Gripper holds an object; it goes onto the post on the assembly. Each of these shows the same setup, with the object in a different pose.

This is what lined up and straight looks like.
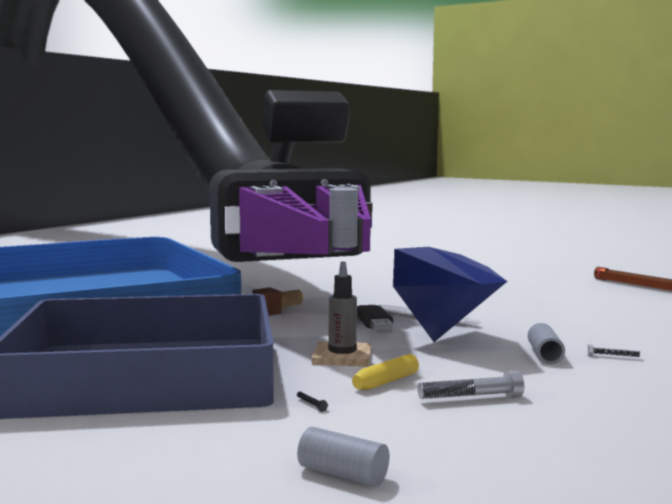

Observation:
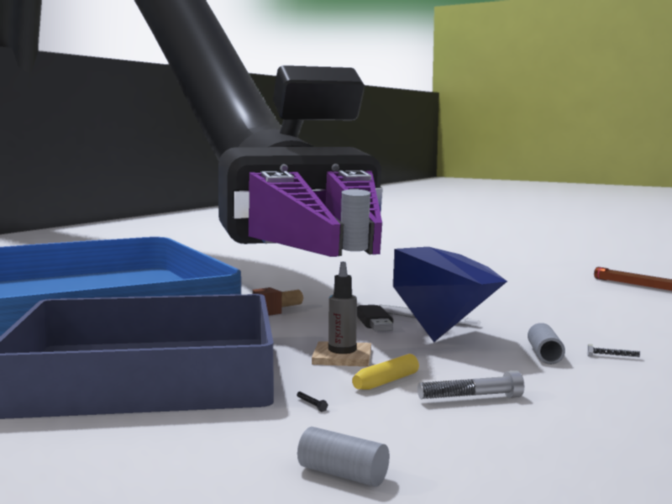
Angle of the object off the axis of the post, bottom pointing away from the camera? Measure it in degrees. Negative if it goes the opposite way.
8
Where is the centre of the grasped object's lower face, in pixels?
x=353, y=247
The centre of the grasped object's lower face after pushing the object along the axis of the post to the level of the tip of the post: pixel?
x=353, y=261
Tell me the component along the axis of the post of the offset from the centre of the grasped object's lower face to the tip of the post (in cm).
0.78

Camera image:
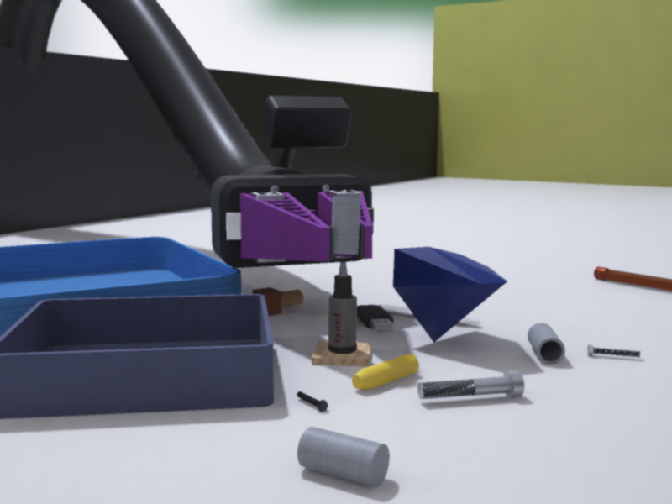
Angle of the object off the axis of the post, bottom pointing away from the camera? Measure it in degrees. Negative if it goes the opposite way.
-7
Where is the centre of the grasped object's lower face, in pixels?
x=344, y=253
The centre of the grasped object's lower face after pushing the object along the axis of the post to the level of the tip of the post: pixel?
x=344, y=262
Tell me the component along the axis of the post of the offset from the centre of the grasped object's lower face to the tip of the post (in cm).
0.49

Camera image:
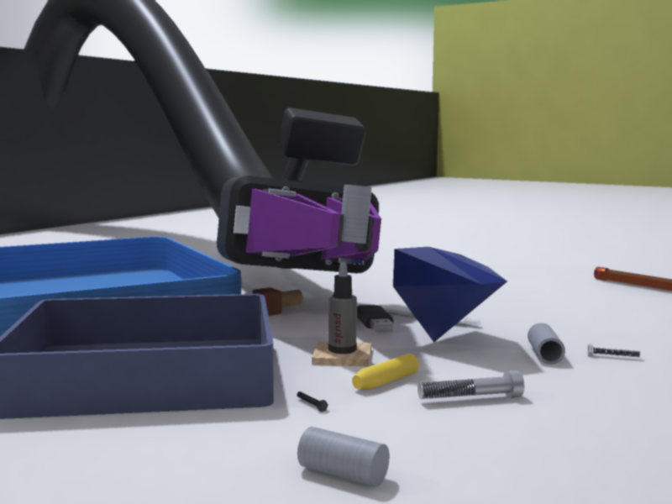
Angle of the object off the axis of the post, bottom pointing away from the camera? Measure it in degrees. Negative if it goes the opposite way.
-8
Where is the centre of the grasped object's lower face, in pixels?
x=352, y=242
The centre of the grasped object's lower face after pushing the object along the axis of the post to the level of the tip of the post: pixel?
x=352, y=260
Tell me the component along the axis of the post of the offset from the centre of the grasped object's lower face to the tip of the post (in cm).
1.03

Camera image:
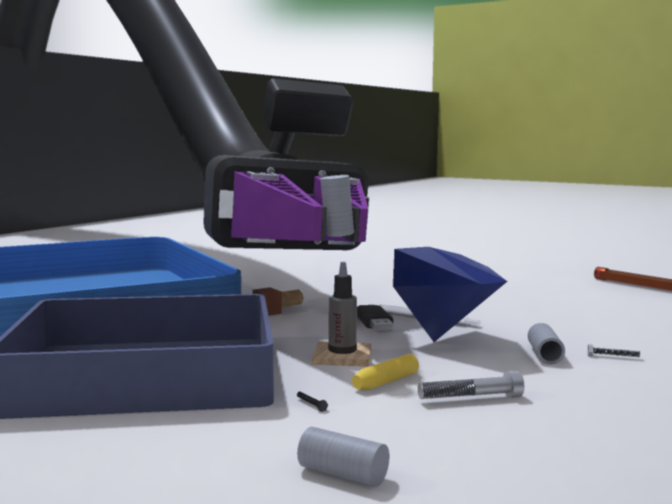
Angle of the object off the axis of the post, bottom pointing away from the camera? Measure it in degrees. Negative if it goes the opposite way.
2
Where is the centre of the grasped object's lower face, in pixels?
x=340, y=234
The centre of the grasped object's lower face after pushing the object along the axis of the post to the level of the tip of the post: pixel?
x=339, y=263
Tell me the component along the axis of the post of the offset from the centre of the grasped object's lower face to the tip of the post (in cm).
1.58

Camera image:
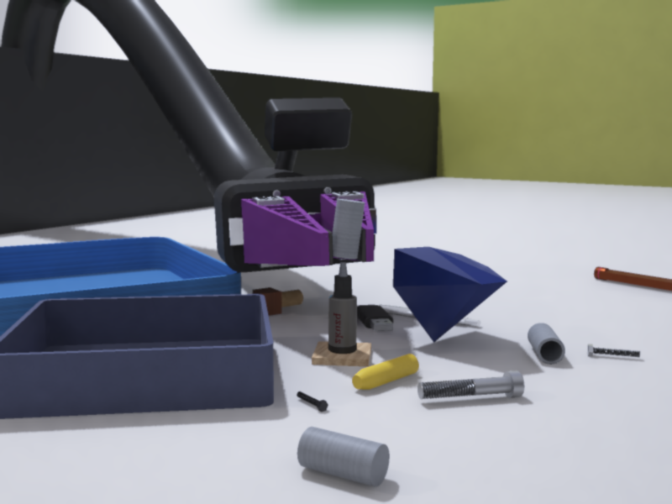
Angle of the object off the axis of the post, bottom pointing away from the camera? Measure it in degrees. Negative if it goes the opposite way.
-3
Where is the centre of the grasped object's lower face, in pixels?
x=343, y=256
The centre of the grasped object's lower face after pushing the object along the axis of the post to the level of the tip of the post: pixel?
x=343, y=261
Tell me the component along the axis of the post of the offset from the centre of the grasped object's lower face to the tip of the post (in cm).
0.29

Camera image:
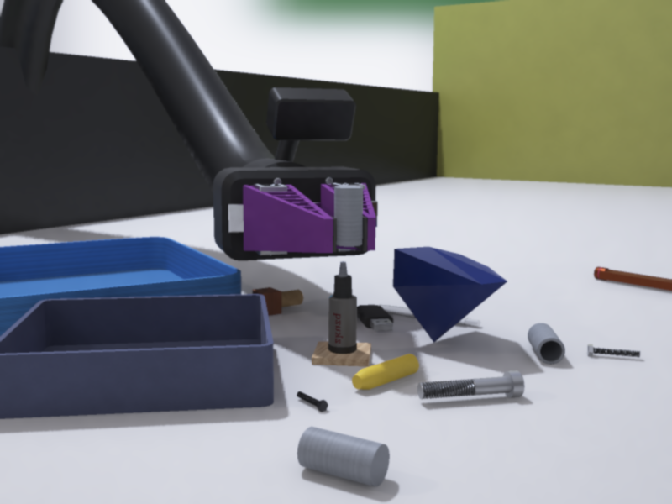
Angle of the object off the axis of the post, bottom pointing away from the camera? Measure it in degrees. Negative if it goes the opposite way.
0
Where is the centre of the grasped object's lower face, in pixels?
x=348, y=244
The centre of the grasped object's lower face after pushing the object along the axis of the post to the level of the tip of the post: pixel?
x=347, y=263
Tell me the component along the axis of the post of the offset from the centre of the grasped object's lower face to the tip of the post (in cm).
1.05

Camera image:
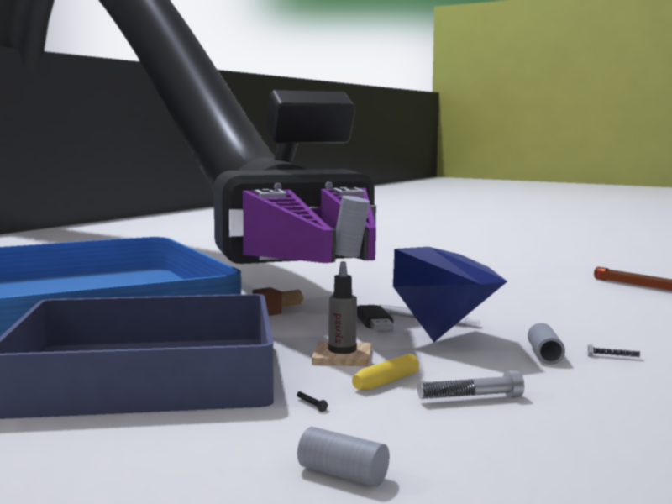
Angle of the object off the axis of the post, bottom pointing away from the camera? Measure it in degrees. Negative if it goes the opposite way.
3
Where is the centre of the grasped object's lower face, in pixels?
x=345, y=253
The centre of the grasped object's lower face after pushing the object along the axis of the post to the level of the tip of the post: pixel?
x=345, y=261
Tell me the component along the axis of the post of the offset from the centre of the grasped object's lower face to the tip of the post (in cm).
0.43
